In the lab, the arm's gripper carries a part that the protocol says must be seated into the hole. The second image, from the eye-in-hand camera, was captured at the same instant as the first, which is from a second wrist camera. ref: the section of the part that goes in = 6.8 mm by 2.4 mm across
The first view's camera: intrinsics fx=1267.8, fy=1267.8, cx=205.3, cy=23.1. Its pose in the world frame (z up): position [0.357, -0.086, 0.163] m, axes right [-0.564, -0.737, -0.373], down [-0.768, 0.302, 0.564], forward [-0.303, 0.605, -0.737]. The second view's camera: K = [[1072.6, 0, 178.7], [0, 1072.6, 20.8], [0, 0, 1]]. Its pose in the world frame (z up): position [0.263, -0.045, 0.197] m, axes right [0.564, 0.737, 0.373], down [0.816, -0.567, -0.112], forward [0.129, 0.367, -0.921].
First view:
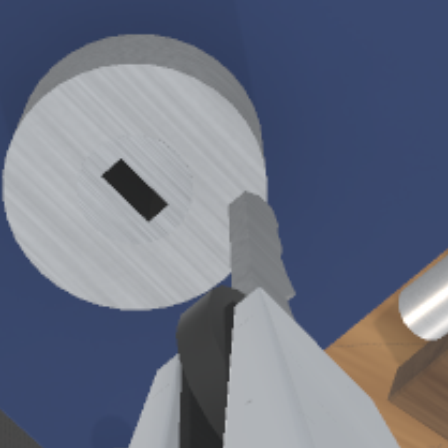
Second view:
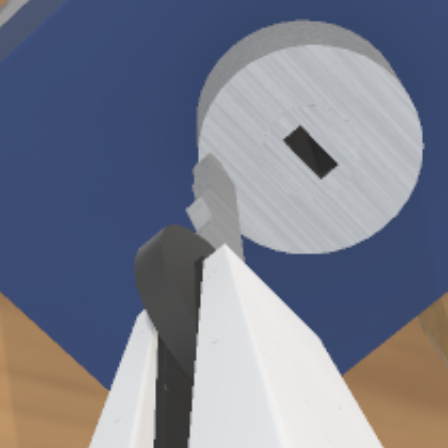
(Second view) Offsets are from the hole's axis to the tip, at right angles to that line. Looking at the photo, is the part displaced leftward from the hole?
Yes
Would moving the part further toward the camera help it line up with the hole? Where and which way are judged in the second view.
No
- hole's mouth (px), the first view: (134, 190)
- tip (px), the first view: (257, 208)
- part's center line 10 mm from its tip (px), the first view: (261, 249)
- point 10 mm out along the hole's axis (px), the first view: (129, 228)
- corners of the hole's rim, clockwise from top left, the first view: (100, 175), (121, 157), (168, 204), (148, 222)
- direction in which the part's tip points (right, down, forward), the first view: [0.00, -0.26, 0.96]
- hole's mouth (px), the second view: (310, 152)
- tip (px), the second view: (208, 163)
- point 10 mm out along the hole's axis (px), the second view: (320, 184)
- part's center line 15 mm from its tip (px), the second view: (212, 215)
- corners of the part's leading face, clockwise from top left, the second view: (196, 164), (210, 152), (221, 163), (207, 175)
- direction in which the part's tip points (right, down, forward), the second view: [0.00, -0.26, 0.96]
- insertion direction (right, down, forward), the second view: [0.00, -0.26, 0.96]
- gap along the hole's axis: 4.4 mm
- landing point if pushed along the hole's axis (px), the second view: (207, 150)
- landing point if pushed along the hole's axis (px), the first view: (255, 192)
